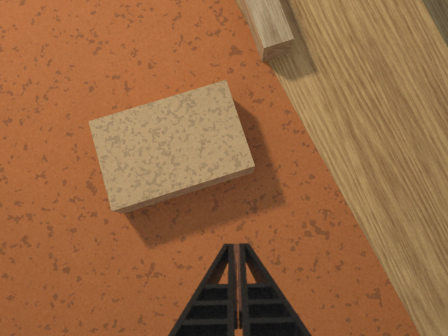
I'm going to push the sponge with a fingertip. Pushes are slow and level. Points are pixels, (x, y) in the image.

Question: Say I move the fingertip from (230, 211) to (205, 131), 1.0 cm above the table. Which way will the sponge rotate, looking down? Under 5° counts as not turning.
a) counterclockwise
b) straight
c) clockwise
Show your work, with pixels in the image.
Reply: In the image, it goes mostly up.
The center of mass is at (173, 147).
The push's line passes right of the center of mass.
Pushing up, right of the center of mass, turns it counterclockwise.
Answer: a
